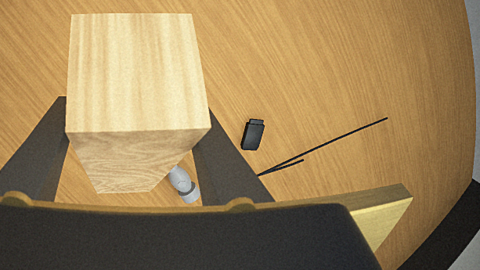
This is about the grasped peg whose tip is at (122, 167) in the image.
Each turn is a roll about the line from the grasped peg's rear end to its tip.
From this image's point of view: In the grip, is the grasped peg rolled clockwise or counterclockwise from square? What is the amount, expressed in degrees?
4 degrees counterclockwise
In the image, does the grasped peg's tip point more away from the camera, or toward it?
Away
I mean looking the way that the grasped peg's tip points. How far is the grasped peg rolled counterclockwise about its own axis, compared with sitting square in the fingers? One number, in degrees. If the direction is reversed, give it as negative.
4
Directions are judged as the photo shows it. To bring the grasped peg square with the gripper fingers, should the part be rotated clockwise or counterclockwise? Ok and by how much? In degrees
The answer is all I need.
4 degrees clockwise
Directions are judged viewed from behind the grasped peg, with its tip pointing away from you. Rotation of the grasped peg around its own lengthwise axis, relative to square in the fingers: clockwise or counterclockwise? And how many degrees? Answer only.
4 degrees counterclockwise
